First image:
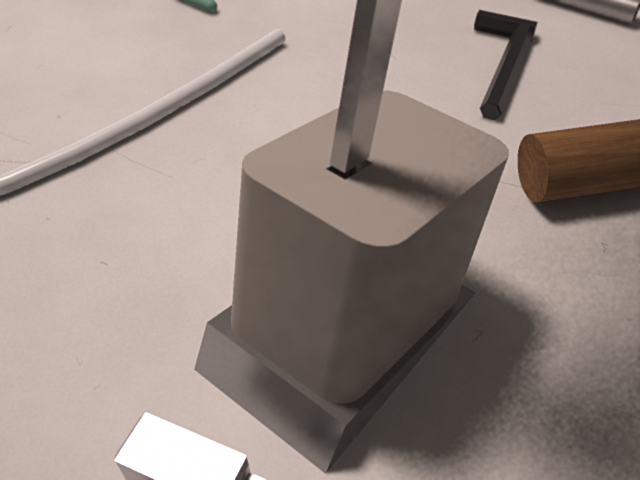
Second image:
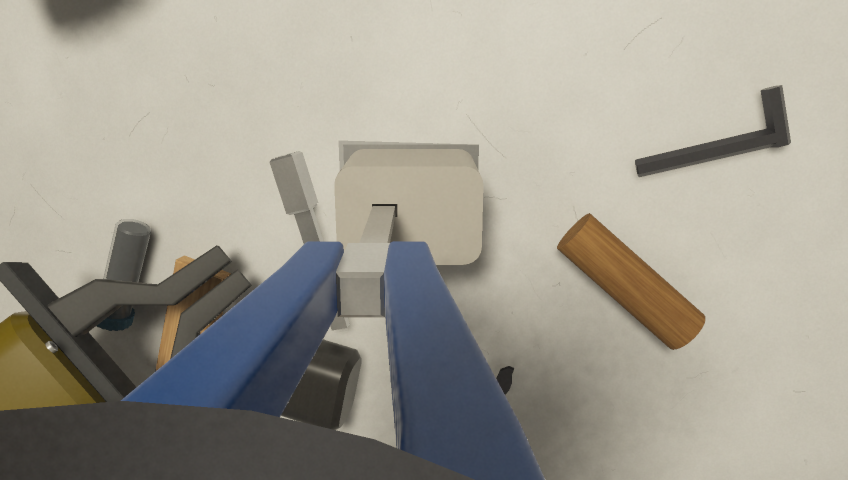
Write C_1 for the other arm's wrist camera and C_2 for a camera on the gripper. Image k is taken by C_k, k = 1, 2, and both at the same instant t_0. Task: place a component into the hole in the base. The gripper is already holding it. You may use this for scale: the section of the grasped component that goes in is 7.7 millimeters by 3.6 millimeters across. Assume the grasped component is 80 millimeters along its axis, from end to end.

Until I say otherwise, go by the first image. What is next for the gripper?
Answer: It's lined up and straight, so guide it straight in.
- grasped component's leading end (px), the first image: (349, 161)
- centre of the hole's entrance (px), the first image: (349, 165)
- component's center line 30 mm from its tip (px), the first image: (379, 3)
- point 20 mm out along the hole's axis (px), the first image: (368, 67)
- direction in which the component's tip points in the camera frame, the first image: [-0.13, 0.76, 0.64]
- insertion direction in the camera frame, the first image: [-0.13, 0.76, 0.63]
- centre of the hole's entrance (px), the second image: (384, 210)
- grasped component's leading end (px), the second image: (383, 211)
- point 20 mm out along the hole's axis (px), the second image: (381, 225)
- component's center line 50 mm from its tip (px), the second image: (371, 255)
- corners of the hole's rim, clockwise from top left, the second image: (371, 203), (397, 203), (397, 217), (372, 217)
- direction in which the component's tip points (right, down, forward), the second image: [0.01, -0.28, 0.96]
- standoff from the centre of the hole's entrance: 1.2 mm
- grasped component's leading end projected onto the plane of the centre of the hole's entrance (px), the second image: (384, 210)
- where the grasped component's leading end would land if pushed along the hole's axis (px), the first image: (348, 166)
